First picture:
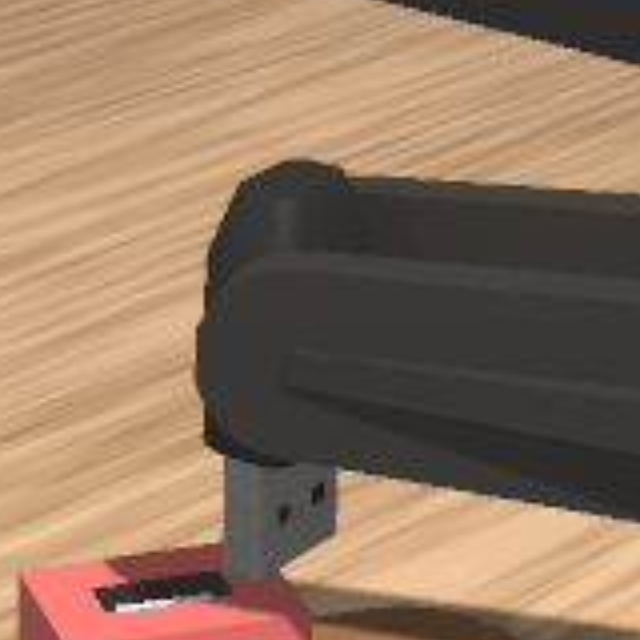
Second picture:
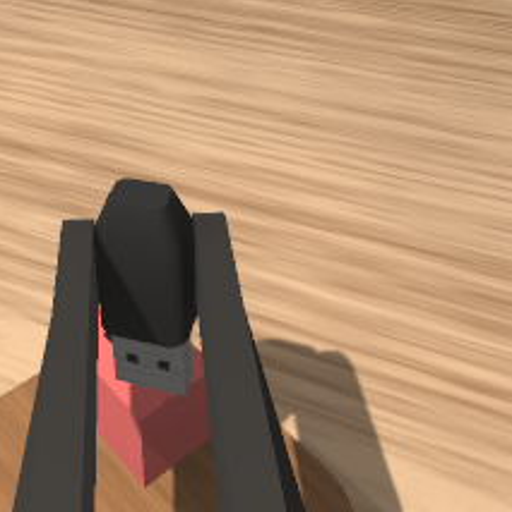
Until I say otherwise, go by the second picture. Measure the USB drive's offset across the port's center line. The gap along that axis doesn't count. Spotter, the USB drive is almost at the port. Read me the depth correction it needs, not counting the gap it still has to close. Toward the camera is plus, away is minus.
-10.3 mm
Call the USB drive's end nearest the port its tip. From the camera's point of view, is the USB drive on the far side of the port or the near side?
The near side
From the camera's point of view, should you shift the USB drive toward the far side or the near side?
The far side
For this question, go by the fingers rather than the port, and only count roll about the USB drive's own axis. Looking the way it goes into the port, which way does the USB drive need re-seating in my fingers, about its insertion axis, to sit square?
Counterclockwise
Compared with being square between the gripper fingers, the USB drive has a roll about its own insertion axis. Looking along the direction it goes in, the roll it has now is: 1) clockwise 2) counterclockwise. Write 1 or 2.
1
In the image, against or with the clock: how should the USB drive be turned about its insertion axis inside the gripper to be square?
against the clock
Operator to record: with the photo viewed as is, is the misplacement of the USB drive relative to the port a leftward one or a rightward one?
Rightward
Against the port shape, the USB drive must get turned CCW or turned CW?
CW
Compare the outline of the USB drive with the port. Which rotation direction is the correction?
Clockwise
